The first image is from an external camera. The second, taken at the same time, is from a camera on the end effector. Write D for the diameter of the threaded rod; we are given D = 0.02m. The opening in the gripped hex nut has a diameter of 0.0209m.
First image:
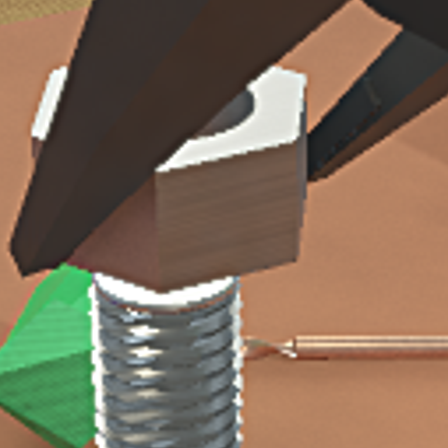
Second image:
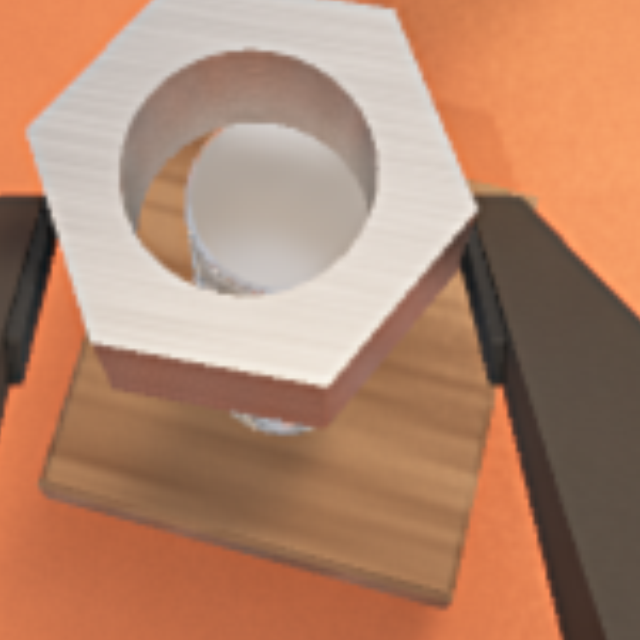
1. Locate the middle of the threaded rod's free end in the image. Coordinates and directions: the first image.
(165, 269)

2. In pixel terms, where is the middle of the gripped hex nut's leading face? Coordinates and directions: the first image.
(176, 225)

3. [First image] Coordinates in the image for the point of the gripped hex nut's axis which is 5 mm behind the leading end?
(175, 190)

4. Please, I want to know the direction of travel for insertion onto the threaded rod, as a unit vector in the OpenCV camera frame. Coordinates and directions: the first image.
[-0.03, 0.87, 0.50]

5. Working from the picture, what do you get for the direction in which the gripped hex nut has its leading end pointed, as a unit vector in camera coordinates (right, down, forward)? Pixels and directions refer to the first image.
[-0.01, 0.86, 0.50]

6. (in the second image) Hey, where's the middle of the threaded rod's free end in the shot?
(284, 196)

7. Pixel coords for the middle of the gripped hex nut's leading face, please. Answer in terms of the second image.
(254, 232)

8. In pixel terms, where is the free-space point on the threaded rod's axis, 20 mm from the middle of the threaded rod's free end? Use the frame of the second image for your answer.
(284, 123)

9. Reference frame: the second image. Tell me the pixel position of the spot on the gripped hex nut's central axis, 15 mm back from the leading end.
(249, 177)

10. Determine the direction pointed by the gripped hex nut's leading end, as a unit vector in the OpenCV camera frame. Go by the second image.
[0.03, 0.42, 0.91]

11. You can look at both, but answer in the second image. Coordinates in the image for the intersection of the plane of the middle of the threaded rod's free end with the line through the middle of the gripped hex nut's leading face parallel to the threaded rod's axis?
(255, 264)

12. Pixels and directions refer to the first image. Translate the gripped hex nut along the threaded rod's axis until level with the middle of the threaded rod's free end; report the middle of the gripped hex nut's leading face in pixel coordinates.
(177, 296)

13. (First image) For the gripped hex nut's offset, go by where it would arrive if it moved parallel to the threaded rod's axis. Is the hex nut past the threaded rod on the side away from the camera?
No

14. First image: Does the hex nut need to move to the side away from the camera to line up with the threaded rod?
Yes
